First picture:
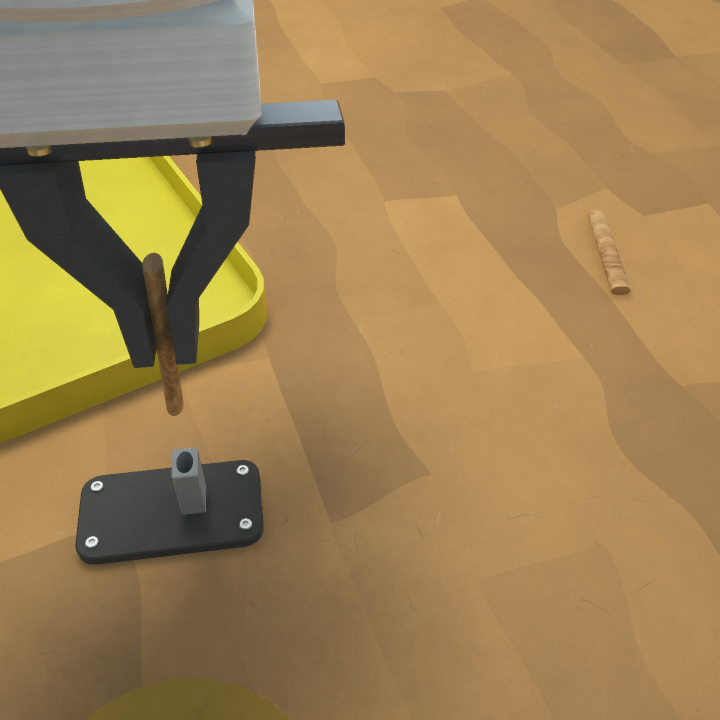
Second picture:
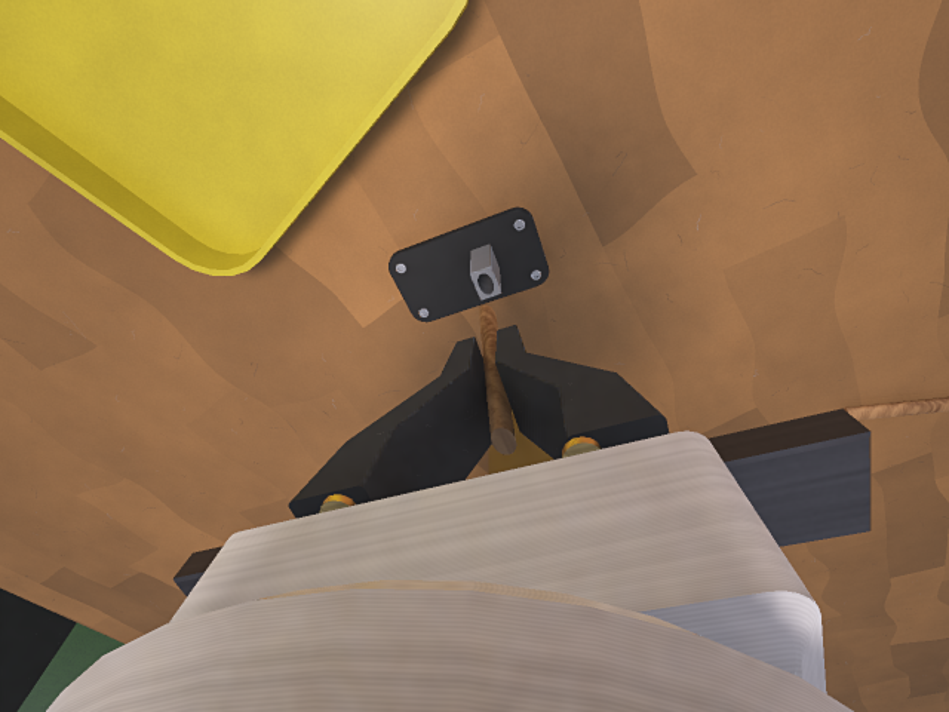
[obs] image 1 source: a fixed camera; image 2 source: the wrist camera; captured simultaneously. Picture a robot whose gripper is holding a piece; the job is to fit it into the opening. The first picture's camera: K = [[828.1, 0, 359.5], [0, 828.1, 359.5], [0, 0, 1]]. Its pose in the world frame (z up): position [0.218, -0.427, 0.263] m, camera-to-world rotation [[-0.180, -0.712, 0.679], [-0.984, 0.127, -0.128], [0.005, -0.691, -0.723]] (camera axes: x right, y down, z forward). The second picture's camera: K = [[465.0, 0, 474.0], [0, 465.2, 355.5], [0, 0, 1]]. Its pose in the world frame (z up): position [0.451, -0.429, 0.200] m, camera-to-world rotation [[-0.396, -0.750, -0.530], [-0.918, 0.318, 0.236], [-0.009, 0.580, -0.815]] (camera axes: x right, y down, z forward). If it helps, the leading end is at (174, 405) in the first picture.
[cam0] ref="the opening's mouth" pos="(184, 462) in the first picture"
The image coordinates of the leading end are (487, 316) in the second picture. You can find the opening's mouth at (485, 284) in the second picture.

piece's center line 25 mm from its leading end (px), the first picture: (165, 344)
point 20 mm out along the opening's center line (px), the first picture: (174, 421)
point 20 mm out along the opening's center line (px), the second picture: (486, 312)
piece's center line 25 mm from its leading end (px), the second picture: (493, 363)
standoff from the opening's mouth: 25.3 mm
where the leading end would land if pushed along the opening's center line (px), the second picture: (486, 279)
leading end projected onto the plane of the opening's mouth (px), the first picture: (187, 457)

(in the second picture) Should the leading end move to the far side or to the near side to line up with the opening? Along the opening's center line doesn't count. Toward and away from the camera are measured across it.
far side

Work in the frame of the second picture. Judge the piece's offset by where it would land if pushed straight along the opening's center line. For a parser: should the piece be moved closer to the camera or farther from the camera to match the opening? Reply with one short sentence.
It should be moved farther from the camera.

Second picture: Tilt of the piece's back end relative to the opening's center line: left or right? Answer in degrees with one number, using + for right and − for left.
3
